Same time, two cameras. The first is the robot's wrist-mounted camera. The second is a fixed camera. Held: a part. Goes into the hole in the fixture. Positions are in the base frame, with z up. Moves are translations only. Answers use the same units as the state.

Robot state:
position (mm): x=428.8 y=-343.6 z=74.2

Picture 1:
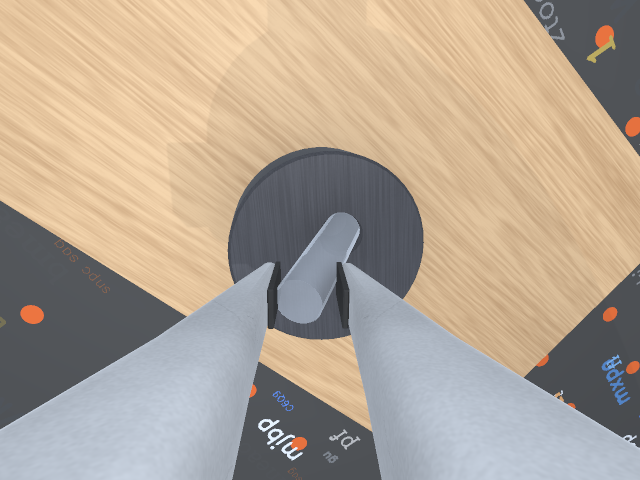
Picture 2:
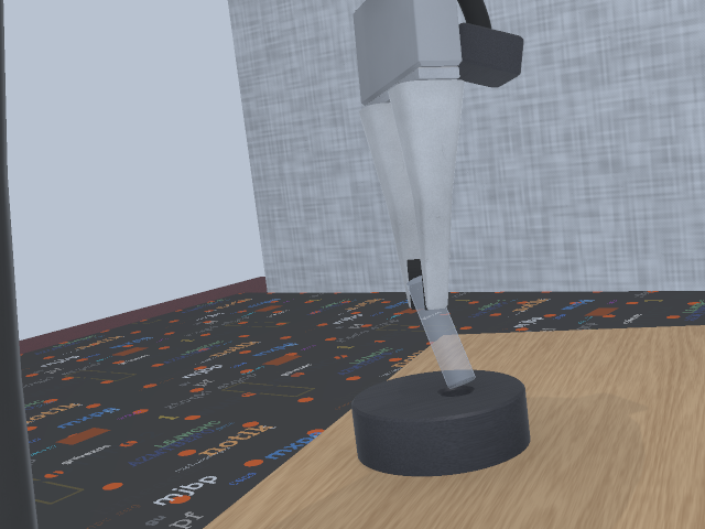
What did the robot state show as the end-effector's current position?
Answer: x=428.8 y=-343.6 z=74.2
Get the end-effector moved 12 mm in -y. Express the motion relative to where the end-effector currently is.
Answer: x=0.0 y=-12.0 z=0.0
